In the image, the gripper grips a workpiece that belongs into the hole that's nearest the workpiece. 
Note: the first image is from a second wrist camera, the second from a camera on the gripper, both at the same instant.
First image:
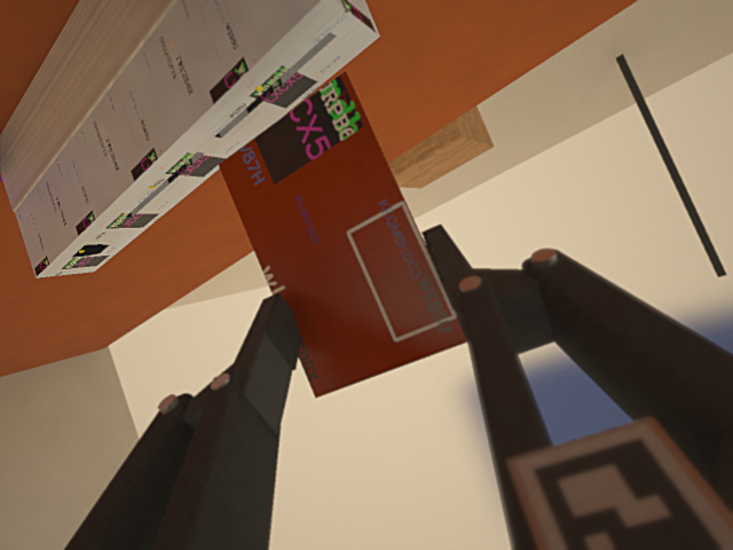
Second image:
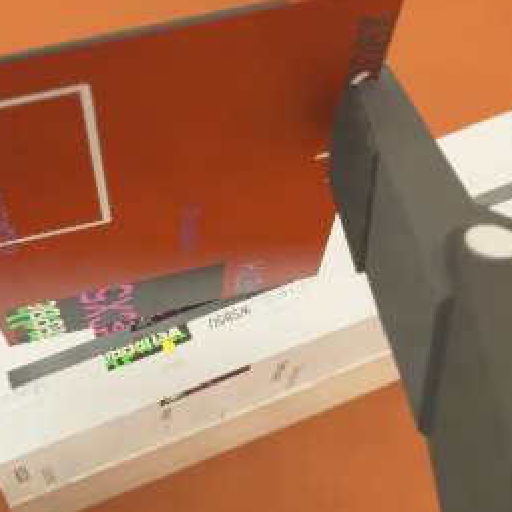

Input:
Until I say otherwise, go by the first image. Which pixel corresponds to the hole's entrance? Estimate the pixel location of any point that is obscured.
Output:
[269, 91]
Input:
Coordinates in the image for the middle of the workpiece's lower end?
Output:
[277, 121]
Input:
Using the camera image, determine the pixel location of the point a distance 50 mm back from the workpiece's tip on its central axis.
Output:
[339, 263]
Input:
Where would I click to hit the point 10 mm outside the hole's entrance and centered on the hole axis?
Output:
[279, 119]
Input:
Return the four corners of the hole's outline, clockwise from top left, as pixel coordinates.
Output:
[213, 136], [330, 31], [336, 36], [221, 138]
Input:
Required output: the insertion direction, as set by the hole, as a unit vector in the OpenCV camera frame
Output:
[-0.36, -0.93, 0.08]
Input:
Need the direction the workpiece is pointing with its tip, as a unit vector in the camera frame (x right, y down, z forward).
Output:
[-0.40, -0.91, 0.09]
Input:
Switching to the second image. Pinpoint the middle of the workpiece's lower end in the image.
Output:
[165, 309]
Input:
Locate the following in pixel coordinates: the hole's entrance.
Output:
[158, 324]
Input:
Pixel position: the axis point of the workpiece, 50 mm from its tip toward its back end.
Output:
[157, 184]
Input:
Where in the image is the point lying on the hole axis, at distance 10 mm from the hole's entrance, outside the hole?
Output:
[159, 306]
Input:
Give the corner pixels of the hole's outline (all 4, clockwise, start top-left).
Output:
[5, 372], [296, 262], [303, 278], [11, 390]
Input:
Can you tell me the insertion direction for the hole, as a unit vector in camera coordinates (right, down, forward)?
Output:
[-0.02, 0.50, 0.87]
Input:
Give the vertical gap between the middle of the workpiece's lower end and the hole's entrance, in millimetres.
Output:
10.6 mm
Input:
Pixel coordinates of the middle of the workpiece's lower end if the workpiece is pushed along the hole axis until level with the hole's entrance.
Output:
[163, 328]
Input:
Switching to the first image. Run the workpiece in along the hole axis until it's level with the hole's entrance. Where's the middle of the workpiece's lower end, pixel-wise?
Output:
[265, 91]
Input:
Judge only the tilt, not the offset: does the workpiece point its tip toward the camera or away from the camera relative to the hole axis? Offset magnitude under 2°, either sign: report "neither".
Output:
neither
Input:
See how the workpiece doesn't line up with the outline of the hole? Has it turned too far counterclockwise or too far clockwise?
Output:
clockwise
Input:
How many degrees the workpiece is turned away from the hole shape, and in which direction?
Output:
8.5° clockwise
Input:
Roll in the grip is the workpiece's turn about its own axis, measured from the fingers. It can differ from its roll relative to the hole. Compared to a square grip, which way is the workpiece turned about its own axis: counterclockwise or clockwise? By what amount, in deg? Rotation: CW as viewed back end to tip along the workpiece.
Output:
counterclockwise, 12.1°
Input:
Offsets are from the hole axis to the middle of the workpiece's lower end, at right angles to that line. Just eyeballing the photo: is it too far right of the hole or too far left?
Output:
It's too far left.
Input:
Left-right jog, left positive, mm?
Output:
-1.0 mm
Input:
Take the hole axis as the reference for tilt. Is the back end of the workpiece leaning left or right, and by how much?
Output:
Right, 2.4°
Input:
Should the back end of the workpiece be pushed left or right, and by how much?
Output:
Left, 2.4°
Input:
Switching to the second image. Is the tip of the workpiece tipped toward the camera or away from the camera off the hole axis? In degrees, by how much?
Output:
away, 0.2°
